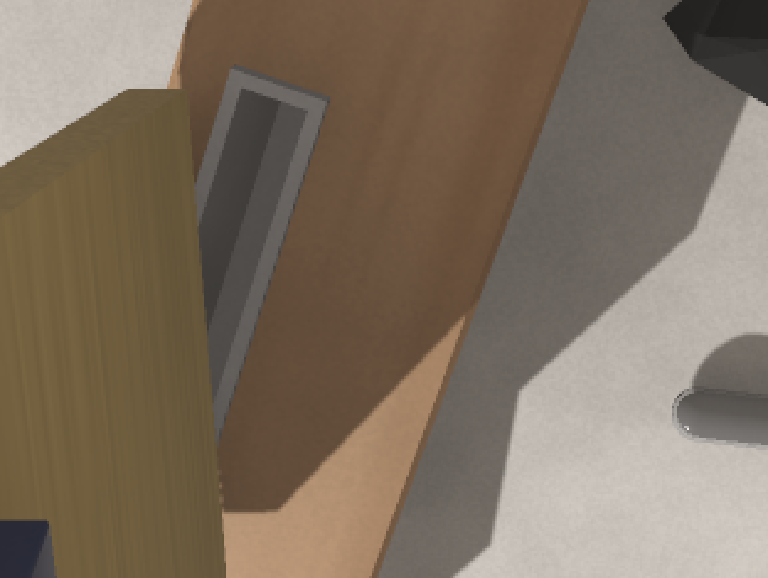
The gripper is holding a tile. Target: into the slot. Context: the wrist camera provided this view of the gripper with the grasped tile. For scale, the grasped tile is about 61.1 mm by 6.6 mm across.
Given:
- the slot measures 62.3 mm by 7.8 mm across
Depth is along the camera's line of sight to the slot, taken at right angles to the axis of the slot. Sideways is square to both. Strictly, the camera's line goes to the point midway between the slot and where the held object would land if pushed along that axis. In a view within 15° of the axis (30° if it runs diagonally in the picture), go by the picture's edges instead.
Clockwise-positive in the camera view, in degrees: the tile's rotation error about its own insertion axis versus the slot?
-20°
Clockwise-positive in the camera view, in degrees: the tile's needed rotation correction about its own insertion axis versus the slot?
20°
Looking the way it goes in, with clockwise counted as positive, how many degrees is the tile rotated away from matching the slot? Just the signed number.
-20
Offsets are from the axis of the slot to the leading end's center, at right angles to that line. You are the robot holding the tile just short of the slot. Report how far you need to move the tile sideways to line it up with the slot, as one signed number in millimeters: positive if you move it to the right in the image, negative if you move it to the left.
+1.5 mm
